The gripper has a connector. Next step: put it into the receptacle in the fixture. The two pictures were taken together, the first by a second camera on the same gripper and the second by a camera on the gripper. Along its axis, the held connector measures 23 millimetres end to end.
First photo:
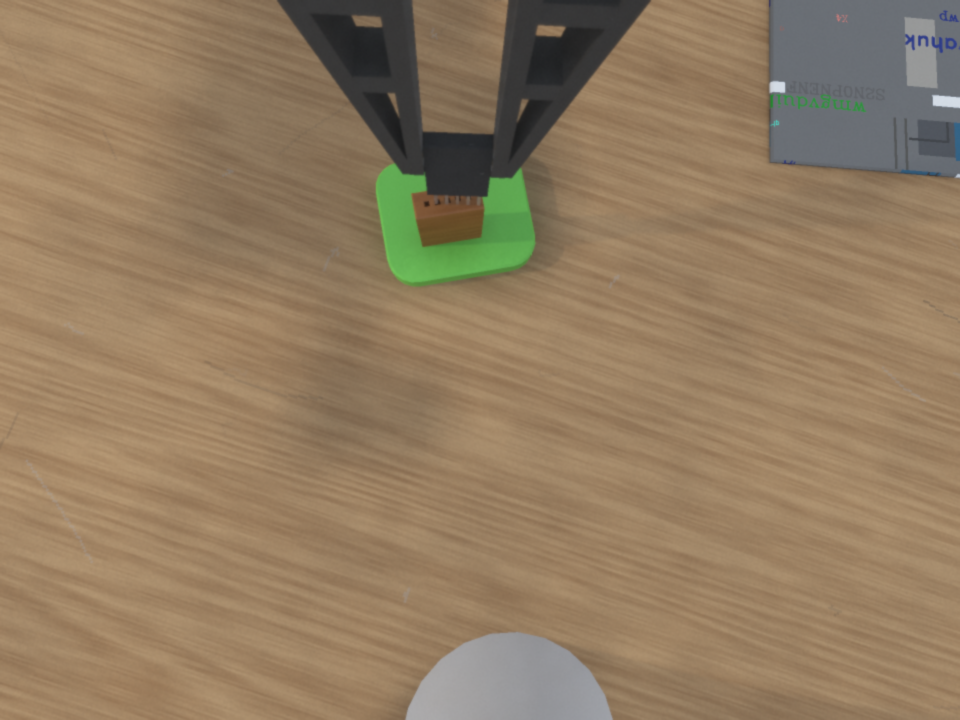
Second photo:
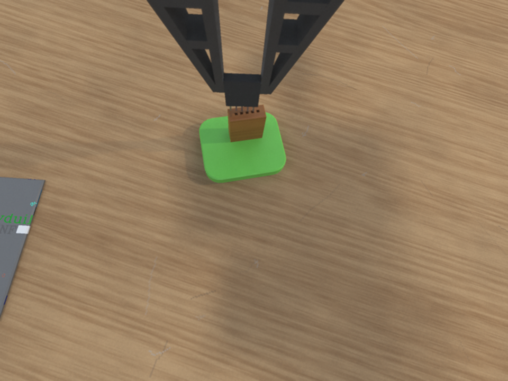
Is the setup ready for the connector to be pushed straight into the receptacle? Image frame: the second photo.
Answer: Not yet. Tilt the connector's tail end 6° away from the camera, pivoting on its leading end. Turn it 11° counterclockwise, as seen from its tail end. Move the connector 2.3 mm right and 0.7 mm toward the camera. Then slide it straight in.
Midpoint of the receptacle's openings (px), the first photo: (447, 200)
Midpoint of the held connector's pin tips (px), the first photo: (457, 203)
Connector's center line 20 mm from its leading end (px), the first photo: (458, 149)
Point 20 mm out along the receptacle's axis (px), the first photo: (444, 155)
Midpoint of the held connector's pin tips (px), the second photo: (241, 110)
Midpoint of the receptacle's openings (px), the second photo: (247, 112)
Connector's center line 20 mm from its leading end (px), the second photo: (242, 82)
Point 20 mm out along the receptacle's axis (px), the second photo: (249, 80)
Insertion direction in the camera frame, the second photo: [-0.07, 0.30, 0.95]
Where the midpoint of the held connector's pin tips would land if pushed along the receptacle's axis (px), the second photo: (241, 110)
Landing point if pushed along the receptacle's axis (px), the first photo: (457, 203)

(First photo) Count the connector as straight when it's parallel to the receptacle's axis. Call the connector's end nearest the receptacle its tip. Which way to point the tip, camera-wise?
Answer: Away from the camera.

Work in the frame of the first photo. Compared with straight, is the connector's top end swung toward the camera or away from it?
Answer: The top end is swung away from the camera.
